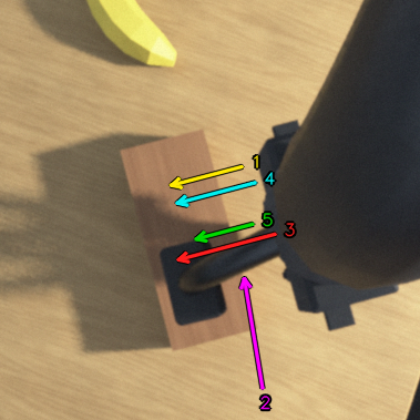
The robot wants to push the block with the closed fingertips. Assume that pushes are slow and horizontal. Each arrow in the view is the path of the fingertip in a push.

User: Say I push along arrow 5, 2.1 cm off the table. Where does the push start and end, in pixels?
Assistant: From [252, 224] to [196, 238]

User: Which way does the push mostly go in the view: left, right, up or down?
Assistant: left

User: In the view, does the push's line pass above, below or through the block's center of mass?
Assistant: Through it

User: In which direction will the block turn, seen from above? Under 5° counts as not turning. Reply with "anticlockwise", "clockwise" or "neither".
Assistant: neither
